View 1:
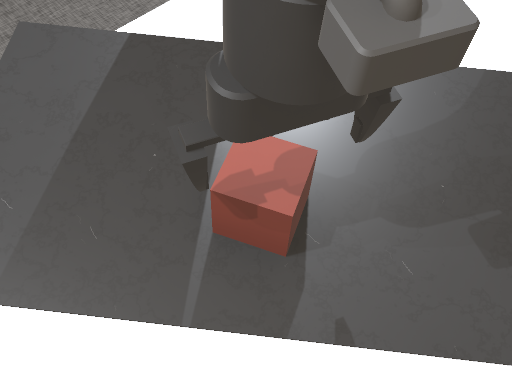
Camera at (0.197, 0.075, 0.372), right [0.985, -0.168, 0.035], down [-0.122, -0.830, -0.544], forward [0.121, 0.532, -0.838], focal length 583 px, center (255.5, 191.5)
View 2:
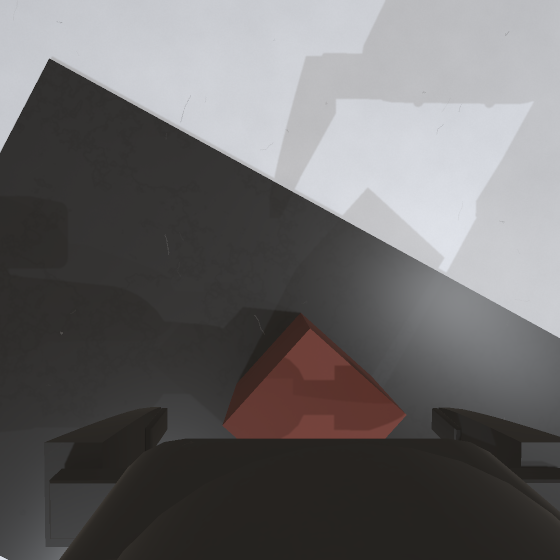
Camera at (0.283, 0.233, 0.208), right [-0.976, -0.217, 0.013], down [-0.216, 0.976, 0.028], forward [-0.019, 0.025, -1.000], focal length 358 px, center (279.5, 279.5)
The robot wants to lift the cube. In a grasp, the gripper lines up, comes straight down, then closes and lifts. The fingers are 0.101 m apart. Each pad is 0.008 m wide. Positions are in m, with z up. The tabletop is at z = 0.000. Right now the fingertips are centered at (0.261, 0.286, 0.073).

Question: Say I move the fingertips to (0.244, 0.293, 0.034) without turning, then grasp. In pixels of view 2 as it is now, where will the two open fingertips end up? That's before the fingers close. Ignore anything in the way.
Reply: (223, 406) and (428, 406)

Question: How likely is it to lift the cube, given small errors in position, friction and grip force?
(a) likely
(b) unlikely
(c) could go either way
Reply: a

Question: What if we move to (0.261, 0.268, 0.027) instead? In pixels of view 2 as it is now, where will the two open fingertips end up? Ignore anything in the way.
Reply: (202, 346) and (400, 347)

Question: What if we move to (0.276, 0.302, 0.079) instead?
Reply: (114, 458) and (390, 458)

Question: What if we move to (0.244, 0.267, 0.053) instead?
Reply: (228, 363) and (459, 364)
